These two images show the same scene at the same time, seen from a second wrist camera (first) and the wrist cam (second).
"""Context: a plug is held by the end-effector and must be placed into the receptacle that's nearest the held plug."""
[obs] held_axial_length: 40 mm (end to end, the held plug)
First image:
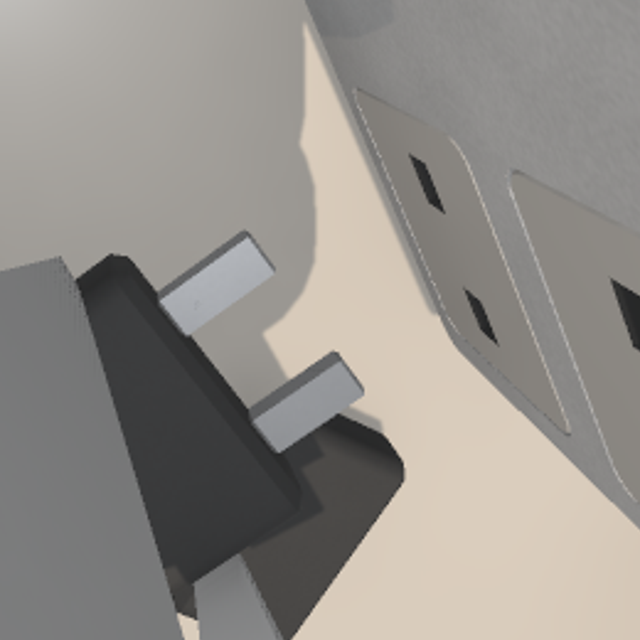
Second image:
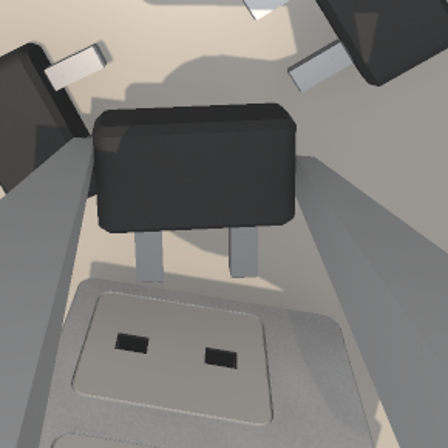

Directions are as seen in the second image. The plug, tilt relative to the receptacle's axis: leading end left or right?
Right
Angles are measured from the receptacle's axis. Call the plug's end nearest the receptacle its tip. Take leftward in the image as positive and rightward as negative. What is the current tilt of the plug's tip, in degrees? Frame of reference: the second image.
-9°
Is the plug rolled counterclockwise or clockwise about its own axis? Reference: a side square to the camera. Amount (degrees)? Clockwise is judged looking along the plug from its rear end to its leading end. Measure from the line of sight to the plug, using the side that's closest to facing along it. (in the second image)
4 degrees counterclockwise
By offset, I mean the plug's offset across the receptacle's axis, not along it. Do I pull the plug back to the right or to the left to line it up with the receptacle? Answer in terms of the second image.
left
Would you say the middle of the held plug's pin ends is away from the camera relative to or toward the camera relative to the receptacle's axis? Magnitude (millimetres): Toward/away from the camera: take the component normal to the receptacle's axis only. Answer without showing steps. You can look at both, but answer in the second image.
0.3 mm away
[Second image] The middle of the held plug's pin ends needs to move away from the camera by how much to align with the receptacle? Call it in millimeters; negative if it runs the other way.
-0.3
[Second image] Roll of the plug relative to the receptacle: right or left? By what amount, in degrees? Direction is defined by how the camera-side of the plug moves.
7 degrees right
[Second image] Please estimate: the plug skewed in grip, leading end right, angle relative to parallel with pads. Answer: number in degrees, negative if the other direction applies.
+8
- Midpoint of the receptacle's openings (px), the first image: (454, 252)
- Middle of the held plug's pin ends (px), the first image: (307, 311)
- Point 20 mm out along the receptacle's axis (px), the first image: (321, 319)
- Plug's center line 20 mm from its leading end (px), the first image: (189, 394)
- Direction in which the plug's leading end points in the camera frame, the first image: [0.80, -0.59, -0.14]
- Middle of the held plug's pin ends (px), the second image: (196, 276)
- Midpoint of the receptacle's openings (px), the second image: (176, 350)
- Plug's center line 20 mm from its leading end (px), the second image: (195, 198)
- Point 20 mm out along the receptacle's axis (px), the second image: (187, 279)
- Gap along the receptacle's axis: 21.2 mm
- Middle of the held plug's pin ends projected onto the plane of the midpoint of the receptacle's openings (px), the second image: (184, 351)
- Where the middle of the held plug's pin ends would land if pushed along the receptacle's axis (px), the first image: (448, 238)
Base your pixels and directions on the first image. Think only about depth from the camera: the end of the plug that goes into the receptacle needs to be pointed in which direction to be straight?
Away from the camera
